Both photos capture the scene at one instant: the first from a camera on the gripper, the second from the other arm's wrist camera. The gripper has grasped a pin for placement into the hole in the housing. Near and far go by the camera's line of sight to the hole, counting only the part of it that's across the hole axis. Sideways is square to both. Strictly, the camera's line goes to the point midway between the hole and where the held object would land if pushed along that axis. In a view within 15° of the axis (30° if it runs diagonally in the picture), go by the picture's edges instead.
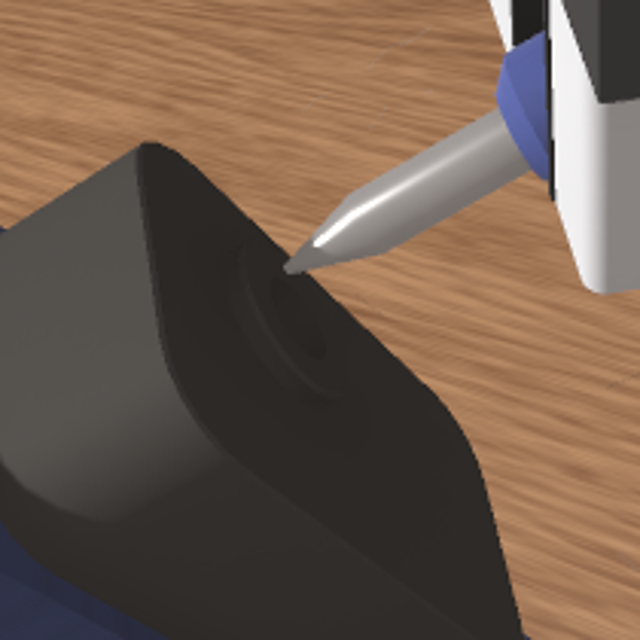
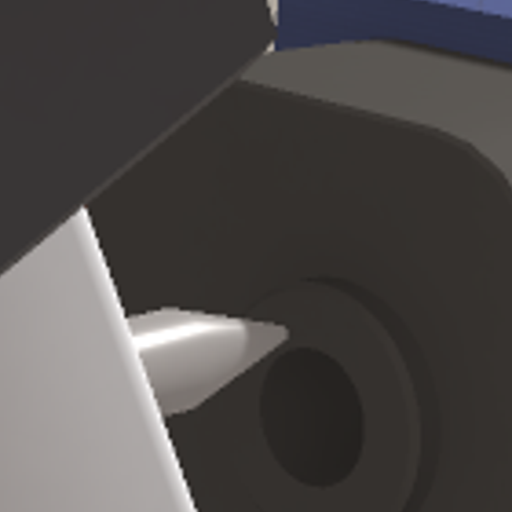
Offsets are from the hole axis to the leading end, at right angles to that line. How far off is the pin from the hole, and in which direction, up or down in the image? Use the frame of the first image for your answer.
3.7 mm up
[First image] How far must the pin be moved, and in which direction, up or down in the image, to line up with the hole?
3.7 mm down
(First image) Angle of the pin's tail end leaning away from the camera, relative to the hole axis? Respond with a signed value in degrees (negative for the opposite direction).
1
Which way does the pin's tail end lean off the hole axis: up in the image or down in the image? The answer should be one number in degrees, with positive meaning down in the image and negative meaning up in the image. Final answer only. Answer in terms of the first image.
1
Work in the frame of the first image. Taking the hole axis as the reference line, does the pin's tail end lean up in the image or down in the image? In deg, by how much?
1° down
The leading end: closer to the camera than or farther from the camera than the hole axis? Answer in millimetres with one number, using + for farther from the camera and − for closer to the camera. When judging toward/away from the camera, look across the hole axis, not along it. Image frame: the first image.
-3.4
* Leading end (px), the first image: [286, 270]
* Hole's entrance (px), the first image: [298, 318]
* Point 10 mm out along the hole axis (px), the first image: [396, 261]
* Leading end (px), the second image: [282, 333]
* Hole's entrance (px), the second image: [311, 417]
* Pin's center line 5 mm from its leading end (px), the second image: [214, 349]
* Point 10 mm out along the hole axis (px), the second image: [176, 450]
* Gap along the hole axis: 2.6 mm
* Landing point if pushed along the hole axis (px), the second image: [316, 325]
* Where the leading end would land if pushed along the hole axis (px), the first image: [260, 285]
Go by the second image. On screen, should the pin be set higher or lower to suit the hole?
lower
